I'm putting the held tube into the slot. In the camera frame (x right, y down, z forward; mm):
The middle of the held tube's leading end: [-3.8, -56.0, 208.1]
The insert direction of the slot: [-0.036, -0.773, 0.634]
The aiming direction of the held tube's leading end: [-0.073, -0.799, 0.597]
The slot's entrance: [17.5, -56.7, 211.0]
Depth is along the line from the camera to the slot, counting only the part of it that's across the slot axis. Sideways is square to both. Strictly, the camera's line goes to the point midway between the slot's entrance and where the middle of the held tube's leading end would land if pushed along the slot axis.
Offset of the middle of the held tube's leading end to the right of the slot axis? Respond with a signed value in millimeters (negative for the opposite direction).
-21.0
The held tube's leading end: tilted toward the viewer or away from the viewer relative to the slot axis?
Toward
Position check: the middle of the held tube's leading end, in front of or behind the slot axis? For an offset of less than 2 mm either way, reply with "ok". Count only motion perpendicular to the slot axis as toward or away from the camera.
In front
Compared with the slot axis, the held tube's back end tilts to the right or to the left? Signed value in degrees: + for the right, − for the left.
2
